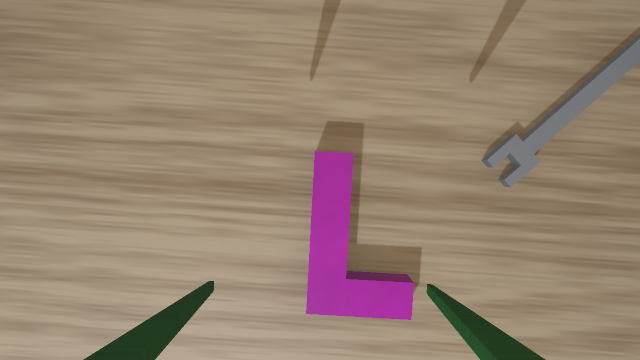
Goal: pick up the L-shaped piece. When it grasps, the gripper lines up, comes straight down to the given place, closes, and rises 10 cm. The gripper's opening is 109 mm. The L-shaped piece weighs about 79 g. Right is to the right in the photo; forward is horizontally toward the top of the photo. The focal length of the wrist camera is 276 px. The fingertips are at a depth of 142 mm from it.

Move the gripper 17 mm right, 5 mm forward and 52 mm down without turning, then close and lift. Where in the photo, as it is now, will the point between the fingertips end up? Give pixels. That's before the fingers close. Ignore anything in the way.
(344, 248)

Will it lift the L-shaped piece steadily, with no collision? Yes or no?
No
